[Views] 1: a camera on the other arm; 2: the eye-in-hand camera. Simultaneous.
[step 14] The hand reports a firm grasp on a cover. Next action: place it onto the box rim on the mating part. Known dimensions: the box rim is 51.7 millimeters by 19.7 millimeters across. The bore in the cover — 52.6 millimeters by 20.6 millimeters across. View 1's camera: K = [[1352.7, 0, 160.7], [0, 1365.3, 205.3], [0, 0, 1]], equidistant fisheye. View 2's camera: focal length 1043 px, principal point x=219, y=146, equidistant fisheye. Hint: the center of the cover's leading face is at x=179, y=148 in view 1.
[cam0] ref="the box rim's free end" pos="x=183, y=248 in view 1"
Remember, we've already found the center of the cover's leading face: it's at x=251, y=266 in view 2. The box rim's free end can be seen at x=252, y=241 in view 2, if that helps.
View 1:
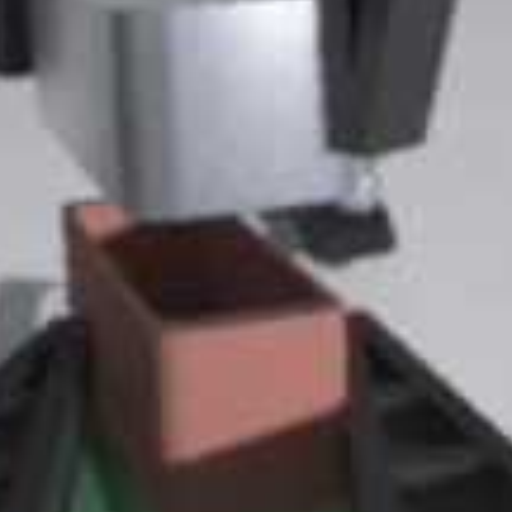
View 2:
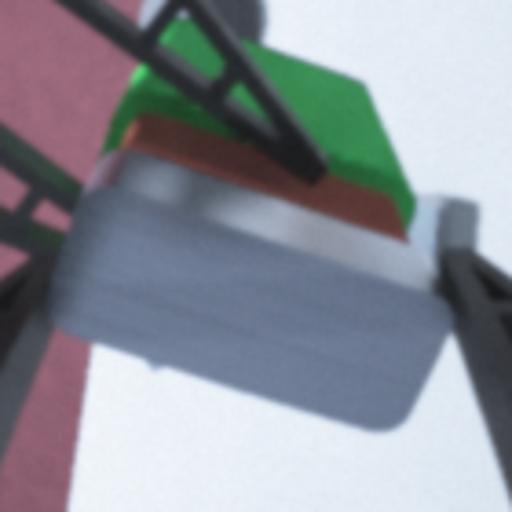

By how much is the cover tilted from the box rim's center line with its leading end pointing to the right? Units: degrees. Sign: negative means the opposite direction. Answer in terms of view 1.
0
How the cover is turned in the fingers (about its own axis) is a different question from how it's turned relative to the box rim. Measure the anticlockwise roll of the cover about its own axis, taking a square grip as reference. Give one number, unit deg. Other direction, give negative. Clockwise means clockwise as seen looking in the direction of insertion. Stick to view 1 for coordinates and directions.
-21
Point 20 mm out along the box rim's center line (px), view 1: x=175, y=69
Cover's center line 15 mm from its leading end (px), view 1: x=172, y=11
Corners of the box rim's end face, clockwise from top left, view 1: x=56, y=202, x=204, y=185, x=353, y=308, x=154, y=336
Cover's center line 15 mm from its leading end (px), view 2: x=250, y=306
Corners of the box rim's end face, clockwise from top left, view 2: x=123, y=136, x=416, y=238, x=372, y=338, x=88, y=242
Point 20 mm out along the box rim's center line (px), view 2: x=250, y=289
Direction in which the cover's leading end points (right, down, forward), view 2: [0.04, -0.27, 0.96]
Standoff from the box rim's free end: 11 mm
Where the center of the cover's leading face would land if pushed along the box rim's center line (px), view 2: x=252, y=241
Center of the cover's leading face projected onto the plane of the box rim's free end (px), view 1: x=183, y=248
